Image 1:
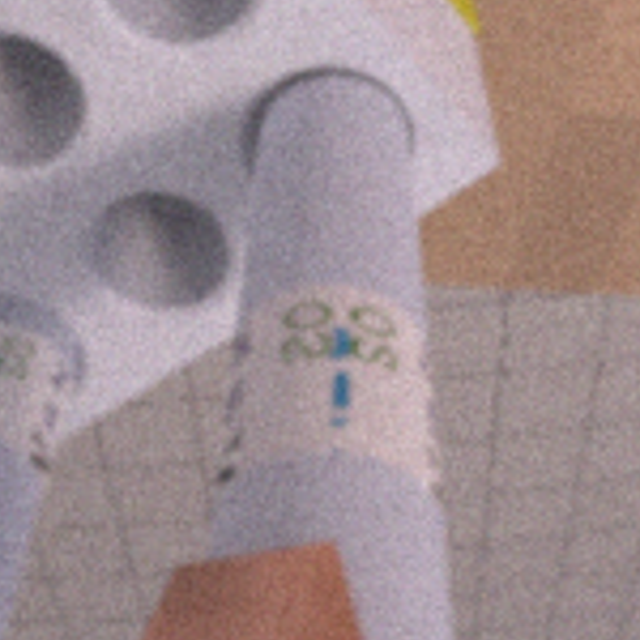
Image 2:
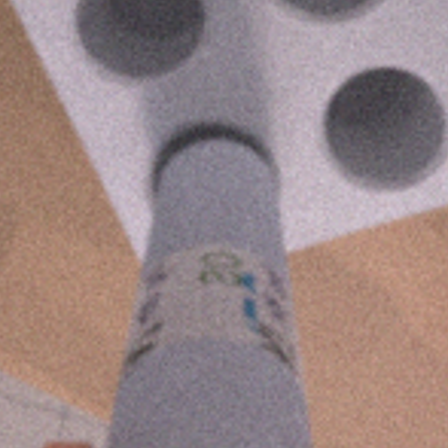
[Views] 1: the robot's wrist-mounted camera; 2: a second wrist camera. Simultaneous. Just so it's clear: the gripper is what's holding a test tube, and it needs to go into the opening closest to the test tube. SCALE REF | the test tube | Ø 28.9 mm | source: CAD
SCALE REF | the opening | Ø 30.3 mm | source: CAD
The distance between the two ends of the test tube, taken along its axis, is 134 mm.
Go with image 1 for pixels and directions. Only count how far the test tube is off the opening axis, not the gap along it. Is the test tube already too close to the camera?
Yes

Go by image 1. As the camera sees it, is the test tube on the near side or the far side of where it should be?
the near side

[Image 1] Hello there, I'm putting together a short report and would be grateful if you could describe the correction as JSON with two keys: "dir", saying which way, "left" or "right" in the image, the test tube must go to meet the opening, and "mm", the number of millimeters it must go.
{"dir": "left", "mm": 1.4}

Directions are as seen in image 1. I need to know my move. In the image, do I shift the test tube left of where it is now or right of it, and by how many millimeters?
Left of it, 1.4 mm
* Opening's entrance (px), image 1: (327, 143)
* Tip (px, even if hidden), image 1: (334, 140)
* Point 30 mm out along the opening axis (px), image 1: (324, 228)
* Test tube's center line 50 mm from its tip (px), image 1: (331, 295)
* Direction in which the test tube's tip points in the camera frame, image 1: [0.00, -0.42, 0.91]
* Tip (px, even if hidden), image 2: (217, 194)
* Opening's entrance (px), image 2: (211, 184)
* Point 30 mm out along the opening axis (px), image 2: (209, 228)
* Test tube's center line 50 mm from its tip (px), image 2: (215, 278)
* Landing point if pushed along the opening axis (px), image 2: (217, 191)
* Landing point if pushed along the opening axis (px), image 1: (334, 134)

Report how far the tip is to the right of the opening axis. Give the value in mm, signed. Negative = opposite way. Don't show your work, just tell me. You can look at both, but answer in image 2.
1.6

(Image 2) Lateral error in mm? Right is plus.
1.6 mm
